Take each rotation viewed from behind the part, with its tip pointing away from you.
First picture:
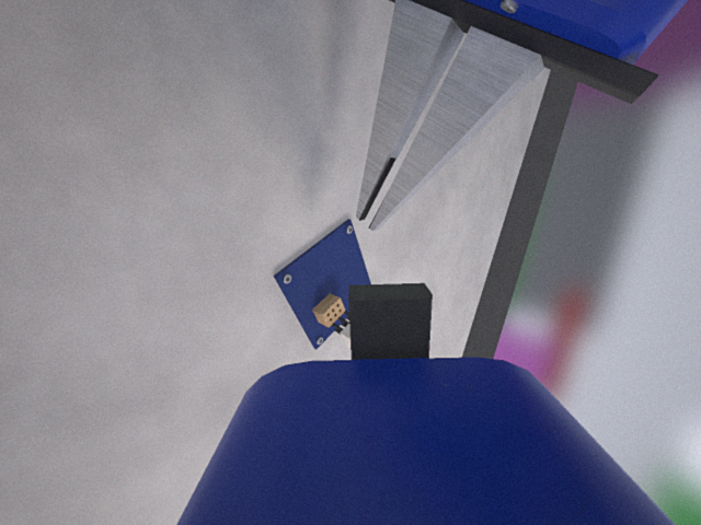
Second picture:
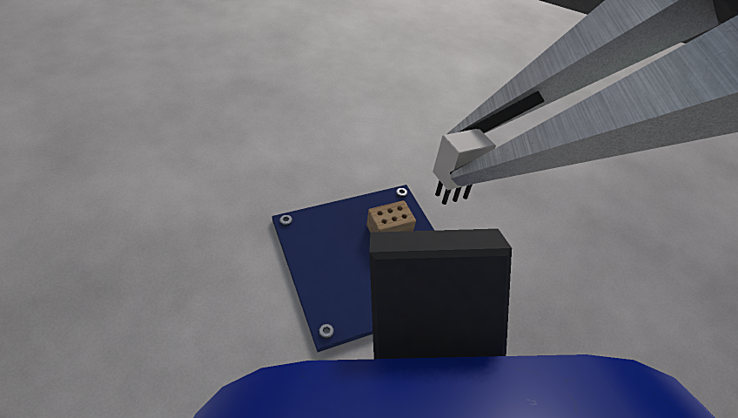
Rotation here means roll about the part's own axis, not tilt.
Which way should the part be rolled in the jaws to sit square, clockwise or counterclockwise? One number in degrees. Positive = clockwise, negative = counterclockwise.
+25
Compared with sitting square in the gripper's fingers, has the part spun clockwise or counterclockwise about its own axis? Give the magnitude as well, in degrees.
counterclockwise, 25°
